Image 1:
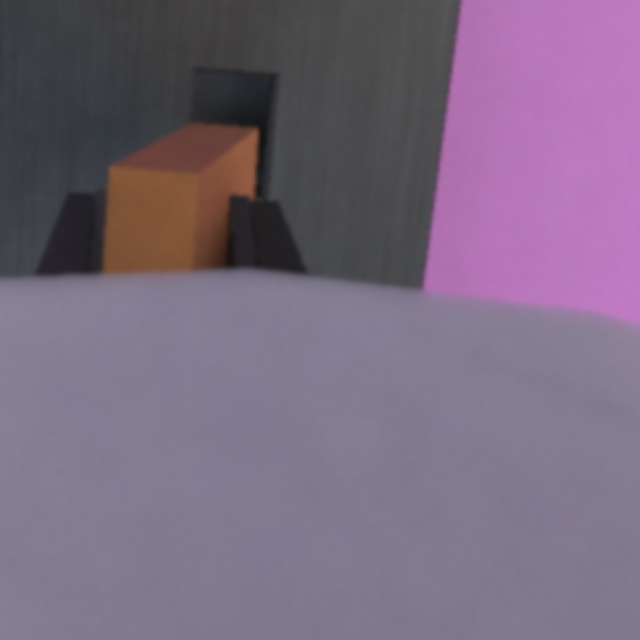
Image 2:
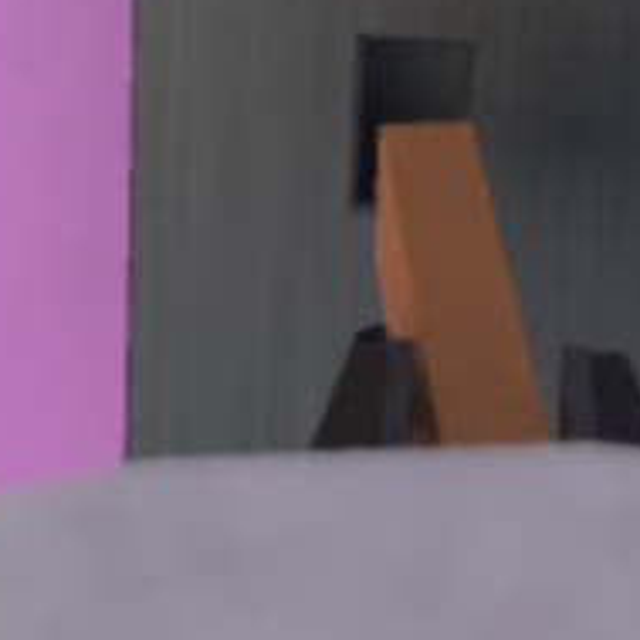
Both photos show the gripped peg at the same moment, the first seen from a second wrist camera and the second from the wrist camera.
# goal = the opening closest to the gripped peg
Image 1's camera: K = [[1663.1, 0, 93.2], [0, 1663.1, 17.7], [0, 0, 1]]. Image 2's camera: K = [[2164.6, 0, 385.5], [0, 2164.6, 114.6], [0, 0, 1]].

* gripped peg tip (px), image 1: x=220, y=188
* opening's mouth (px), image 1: x=229, y=137
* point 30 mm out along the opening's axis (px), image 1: x=241, y=275
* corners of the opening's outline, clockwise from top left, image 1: x=195, y=72, x=274, y=78, x=262, y=200, x=185, y=195
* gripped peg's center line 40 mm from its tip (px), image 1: x=150, y=252
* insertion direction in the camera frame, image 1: [0.04, -0.32, 0.95]
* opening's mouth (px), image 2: x=410, y=128
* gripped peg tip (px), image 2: x=421, y=191
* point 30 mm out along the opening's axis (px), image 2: x=394, y=280
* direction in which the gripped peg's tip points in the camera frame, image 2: [-0.12, -0.58, 0.81]
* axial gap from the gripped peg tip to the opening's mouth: 13.0 mm
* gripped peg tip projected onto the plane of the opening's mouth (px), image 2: x=426, y=132
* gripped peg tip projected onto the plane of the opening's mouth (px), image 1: x=217, y=134

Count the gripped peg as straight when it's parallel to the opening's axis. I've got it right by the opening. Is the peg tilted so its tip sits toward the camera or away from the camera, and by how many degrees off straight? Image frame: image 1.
Tip away from the camera, 18.4°

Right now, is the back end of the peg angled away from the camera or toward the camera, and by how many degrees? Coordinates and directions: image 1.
Toward the camera, 18.4 degrees

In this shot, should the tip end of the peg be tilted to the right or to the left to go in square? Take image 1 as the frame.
It should be tilted to the left.

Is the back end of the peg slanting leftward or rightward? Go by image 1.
It slants leftward.

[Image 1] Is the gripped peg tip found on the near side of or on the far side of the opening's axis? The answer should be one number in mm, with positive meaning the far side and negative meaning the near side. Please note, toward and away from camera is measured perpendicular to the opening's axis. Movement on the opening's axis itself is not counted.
-0.4
